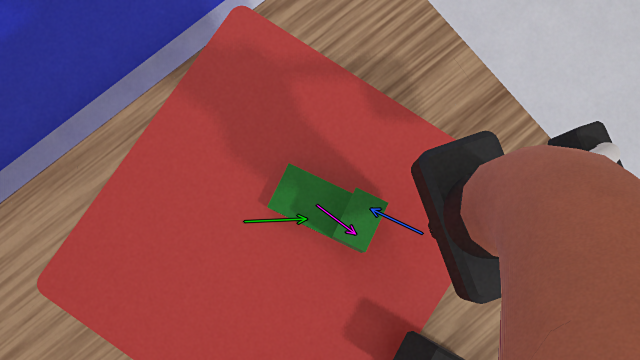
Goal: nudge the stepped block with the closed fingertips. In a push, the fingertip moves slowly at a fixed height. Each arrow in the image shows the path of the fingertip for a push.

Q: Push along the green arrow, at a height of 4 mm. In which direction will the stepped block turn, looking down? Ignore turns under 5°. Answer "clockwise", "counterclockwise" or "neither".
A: clockwise

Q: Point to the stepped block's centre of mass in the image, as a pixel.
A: [343, 215]
